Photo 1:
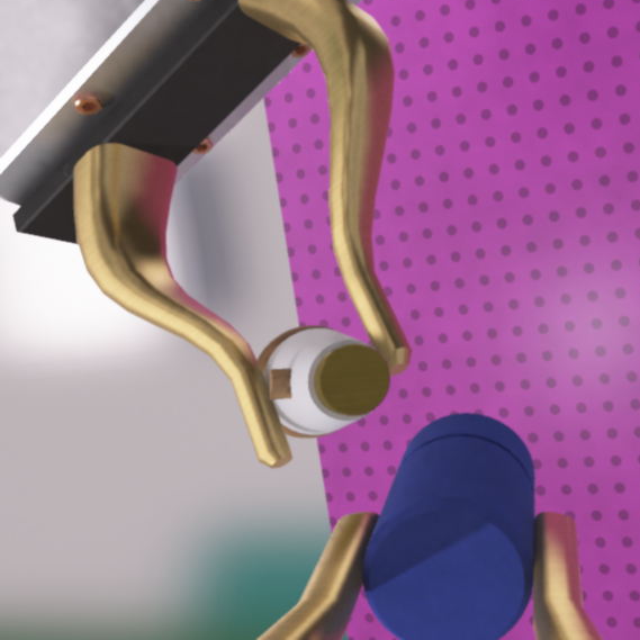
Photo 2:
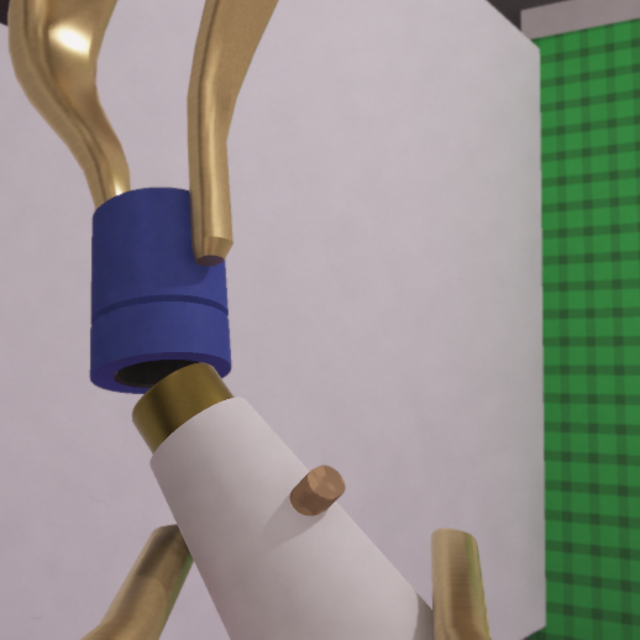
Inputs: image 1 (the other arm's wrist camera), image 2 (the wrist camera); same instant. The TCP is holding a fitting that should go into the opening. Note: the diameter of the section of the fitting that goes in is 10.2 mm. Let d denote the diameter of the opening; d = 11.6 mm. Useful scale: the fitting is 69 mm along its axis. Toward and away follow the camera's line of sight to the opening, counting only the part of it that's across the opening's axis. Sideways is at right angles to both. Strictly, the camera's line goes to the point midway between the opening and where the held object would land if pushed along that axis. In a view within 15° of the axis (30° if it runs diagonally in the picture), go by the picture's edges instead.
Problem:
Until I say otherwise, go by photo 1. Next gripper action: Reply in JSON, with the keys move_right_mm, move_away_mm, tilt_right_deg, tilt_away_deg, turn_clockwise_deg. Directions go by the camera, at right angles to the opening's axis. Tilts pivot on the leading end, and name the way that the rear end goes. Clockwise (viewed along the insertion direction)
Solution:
{"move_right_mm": 19.4, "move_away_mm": 3.8, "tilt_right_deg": 13, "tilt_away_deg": -26, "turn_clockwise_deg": 0}
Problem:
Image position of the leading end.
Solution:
(355, 379)
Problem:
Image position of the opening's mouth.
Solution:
(467, 477)
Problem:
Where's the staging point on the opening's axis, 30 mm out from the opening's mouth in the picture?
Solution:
(482, 397)
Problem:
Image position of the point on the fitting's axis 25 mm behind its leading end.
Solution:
(331, 380)
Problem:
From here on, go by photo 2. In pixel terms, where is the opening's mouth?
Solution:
(162, 374)
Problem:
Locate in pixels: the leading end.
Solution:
(172, 391)
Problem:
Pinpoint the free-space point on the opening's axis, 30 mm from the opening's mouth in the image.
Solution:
(168, 621)
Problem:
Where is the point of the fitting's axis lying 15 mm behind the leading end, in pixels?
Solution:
(246, 504)
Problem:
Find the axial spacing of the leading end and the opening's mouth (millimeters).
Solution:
8.1
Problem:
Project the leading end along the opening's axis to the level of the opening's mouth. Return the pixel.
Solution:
(170, 322)
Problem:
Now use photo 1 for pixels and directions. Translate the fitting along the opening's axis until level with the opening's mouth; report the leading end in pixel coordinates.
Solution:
(341, 400)
